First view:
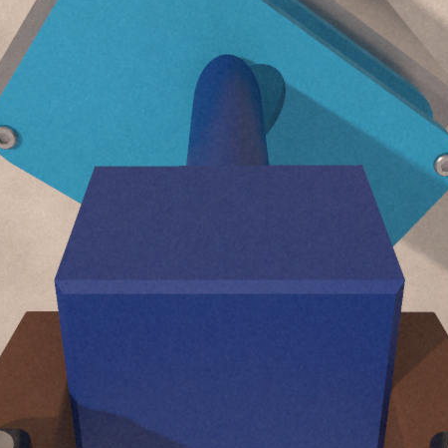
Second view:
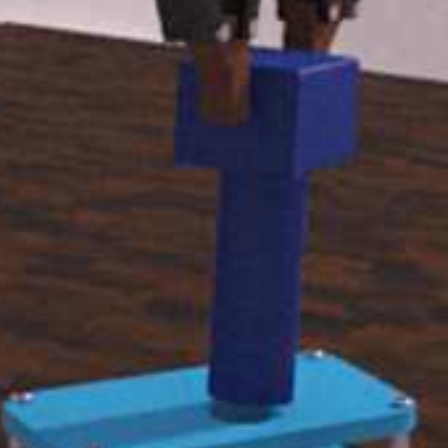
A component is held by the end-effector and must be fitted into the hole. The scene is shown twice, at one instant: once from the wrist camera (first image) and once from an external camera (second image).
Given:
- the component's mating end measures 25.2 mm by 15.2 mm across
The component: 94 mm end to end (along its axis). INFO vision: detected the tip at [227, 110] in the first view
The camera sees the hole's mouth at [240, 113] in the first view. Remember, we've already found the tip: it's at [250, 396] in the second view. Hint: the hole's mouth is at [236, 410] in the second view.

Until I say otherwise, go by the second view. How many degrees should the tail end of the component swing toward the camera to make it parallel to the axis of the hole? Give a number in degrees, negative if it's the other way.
0

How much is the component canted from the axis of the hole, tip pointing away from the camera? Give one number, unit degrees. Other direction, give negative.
0

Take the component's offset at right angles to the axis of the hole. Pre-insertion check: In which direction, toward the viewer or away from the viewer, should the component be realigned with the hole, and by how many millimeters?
Toward the viewer, 1.6 mm

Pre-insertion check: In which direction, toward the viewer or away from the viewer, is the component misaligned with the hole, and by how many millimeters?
Away from the viewer, 1.6 mm

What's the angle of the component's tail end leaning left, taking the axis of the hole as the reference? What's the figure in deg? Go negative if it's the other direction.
-1

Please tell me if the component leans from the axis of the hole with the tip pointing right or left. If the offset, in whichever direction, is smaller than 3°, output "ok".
ok

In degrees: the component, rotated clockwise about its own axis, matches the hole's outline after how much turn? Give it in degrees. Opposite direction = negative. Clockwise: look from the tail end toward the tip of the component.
36
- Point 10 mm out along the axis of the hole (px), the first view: [241, 131]
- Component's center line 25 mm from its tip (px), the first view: [227, 157]
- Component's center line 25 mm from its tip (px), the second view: [255, 306]
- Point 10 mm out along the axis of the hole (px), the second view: [238, 374]
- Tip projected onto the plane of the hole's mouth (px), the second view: [249, 408]
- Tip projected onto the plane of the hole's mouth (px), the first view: [226, 104]

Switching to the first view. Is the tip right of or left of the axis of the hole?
Left
